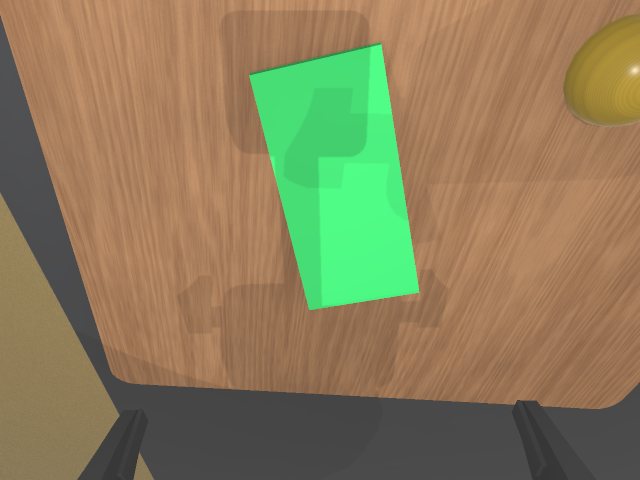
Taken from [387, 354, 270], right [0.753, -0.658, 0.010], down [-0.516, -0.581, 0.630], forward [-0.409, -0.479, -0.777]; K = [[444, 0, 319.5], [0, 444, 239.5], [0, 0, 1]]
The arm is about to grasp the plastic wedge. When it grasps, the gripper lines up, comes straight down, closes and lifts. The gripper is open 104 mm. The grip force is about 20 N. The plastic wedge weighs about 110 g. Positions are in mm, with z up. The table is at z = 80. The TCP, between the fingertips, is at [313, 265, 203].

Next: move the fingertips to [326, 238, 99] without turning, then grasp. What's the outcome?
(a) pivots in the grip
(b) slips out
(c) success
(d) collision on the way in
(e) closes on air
c
